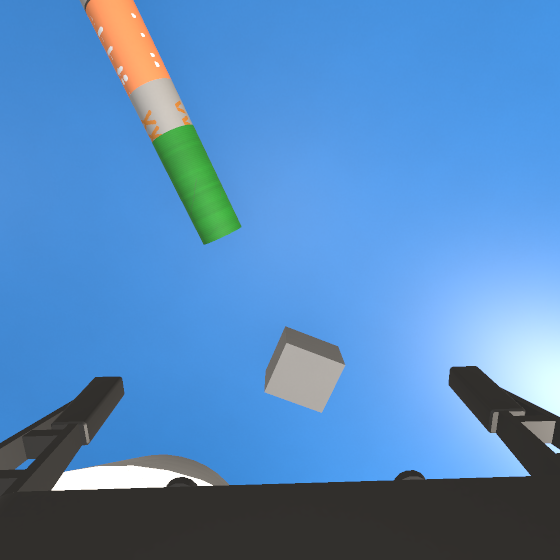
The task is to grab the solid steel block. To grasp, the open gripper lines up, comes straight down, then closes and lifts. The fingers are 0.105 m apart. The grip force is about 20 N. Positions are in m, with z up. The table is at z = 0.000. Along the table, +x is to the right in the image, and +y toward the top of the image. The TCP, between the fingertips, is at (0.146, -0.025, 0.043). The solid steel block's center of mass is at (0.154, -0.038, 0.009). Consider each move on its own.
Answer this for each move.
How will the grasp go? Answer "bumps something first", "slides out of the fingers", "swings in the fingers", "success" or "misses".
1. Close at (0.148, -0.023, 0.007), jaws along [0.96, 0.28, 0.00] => slides out of the fingers
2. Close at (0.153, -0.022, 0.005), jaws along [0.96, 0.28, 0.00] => slides out of the fingers
